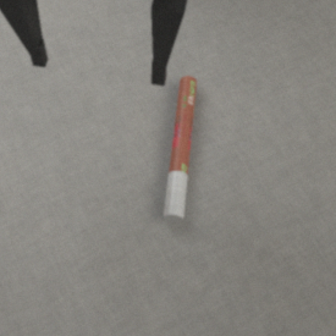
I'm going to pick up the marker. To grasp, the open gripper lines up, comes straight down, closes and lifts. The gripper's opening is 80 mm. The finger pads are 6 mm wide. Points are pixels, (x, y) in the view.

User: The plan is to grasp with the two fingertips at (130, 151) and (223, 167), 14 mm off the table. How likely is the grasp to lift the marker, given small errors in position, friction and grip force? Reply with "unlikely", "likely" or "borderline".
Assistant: unlikely
